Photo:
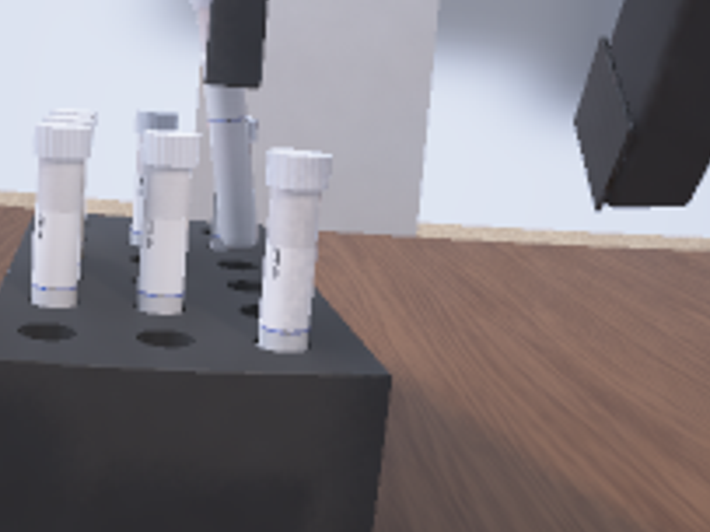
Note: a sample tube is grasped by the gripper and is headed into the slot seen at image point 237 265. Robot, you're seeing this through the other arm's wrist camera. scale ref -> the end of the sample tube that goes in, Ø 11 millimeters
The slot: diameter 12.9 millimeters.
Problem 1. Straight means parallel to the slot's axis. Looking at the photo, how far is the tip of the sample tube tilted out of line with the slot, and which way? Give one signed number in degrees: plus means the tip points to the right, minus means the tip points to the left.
11°
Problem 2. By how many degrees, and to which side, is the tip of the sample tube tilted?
11° to the right
